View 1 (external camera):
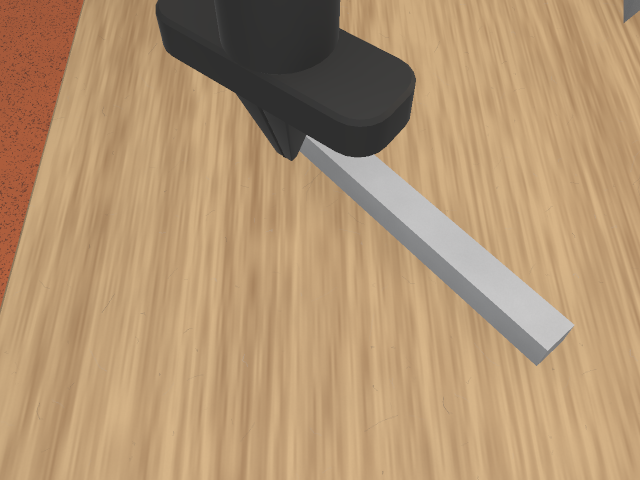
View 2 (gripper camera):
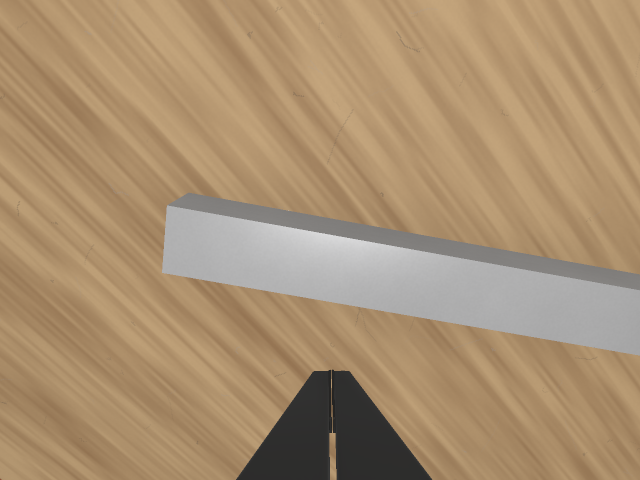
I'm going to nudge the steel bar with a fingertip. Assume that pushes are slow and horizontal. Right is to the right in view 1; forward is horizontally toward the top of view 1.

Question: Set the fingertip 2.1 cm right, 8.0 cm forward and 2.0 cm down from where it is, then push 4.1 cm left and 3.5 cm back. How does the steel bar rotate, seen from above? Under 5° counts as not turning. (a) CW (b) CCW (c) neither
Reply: b
